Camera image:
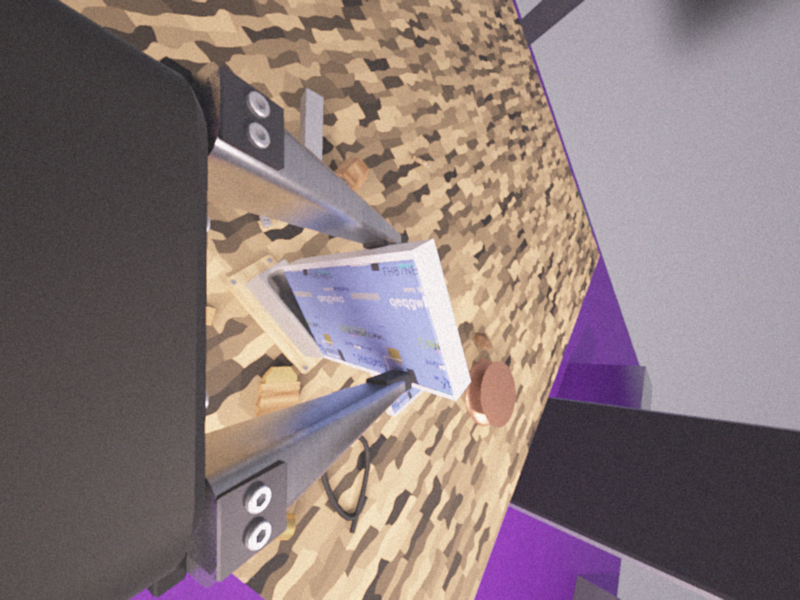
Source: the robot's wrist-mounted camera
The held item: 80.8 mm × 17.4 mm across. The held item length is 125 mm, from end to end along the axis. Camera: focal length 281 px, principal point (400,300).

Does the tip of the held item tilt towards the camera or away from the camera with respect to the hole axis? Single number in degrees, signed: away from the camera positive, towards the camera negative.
-4
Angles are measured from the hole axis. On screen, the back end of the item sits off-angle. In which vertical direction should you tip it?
Up
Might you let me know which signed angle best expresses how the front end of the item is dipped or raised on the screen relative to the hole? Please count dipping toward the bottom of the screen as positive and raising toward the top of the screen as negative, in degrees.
-10°
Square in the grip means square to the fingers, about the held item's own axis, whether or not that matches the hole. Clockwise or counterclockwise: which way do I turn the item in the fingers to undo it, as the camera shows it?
clockwise
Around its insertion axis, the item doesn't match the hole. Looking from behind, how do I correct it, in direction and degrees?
Counter-clockwise by 9°
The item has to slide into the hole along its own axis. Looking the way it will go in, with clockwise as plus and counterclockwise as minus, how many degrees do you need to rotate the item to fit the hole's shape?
-9°
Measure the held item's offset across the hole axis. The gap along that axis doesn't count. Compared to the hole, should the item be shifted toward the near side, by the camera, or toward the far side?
Toward the far side, 8 mm.
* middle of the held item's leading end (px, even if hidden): (313,310)
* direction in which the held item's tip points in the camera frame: [-0.72, -0.03, 0.70]
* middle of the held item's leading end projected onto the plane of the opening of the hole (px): (297,314)
